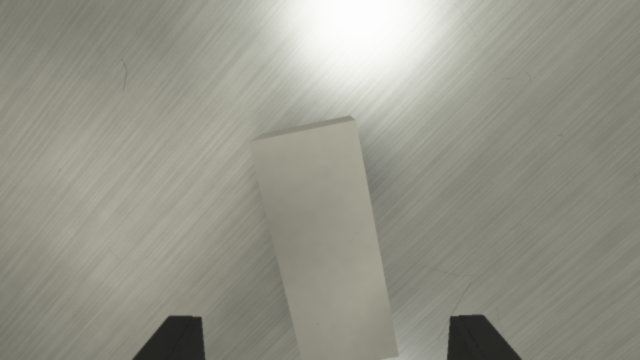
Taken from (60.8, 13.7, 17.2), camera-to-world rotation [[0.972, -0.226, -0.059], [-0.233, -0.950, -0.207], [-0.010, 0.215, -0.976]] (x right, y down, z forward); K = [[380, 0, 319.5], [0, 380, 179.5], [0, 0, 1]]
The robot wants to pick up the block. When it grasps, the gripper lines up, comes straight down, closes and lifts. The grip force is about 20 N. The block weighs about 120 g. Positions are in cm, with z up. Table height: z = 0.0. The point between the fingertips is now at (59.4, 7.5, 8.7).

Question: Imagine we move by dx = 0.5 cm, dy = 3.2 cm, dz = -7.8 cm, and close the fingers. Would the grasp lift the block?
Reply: Yes
